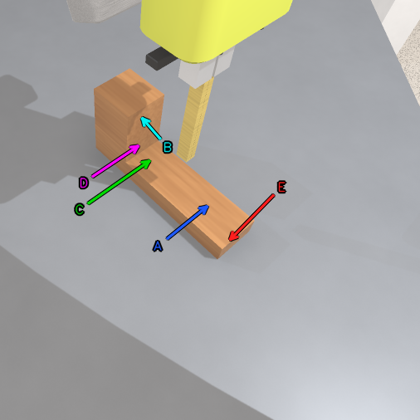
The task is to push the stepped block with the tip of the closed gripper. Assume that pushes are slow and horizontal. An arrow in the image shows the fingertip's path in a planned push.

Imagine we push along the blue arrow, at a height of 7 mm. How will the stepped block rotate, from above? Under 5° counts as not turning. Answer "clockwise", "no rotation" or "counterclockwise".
counterclockwise
